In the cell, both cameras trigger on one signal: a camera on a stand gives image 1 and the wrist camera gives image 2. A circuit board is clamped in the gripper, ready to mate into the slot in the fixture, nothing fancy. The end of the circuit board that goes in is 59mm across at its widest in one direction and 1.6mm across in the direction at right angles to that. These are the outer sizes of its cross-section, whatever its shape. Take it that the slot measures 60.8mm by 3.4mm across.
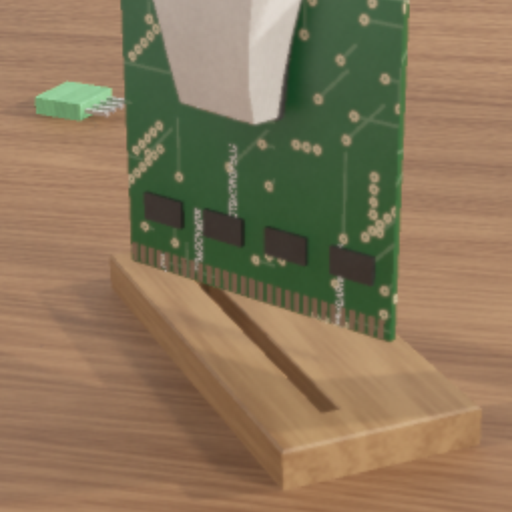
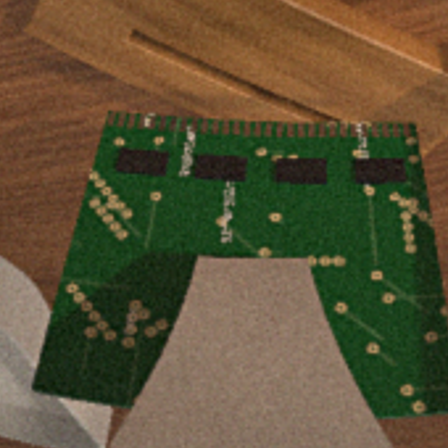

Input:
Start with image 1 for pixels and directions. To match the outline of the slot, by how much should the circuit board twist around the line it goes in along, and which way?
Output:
Clockwise, 29°.

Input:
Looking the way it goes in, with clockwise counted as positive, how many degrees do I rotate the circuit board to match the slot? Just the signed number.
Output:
+29

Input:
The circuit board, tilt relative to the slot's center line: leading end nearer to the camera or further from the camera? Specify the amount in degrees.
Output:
0 deg
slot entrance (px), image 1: [260, 338]
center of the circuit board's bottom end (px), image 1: [256, 298]
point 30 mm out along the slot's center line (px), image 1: [256, 183]
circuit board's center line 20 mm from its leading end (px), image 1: [256, 194]
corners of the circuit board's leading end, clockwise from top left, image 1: [135, 262], [141, 259], [390, 339], [385, 342]
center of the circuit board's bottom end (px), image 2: [261, 123]
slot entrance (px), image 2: [268, 98]
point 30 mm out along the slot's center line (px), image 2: [261, 223]
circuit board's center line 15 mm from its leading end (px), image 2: [257, 184]
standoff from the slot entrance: 7.4 mm
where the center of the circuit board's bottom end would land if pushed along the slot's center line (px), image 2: [263, 95]
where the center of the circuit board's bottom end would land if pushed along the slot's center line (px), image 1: [257, 335]
